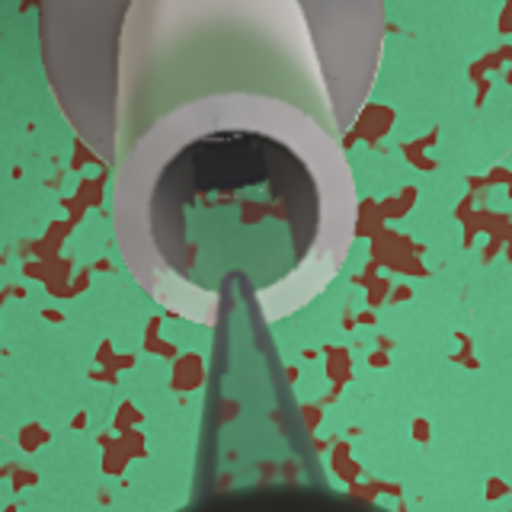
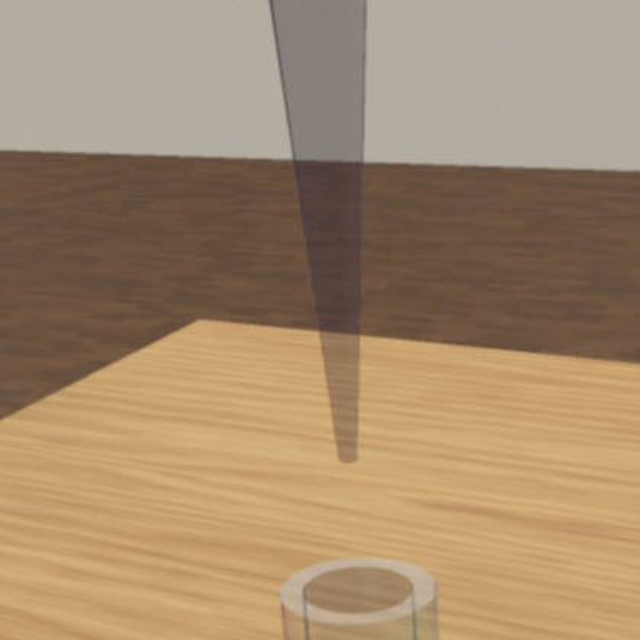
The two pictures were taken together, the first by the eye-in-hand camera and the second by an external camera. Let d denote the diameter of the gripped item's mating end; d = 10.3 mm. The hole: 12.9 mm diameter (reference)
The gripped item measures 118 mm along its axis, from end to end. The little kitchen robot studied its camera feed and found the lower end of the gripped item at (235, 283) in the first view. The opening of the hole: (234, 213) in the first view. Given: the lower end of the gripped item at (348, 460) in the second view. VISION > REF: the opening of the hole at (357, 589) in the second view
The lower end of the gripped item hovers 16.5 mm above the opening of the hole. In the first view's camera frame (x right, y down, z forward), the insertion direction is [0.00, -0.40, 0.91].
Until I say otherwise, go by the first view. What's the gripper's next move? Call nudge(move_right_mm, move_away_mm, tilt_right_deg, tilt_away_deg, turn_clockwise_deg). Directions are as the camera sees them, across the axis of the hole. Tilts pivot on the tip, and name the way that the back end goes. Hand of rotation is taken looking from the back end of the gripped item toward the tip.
nudge(0.5, 0.1, 0, 0, 0)

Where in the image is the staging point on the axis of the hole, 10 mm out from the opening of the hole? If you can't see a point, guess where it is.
(240, 254)

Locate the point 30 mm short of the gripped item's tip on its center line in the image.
(255, 459)

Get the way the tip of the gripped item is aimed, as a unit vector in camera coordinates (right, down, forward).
[0.00, -0.41, 0.91]

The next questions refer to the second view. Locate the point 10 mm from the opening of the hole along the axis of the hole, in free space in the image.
(352, 510)

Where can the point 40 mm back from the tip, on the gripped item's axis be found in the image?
(325, 110)

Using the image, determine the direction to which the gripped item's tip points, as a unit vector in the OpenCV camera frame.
[0.12, 0.94, 0.33]

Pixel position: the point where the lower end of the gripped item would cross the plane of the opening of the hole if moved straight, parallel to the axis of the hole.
(356, 591)

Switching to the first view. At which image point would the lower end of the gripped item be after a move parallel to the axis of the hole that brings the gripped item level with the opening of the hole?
(227, 212)
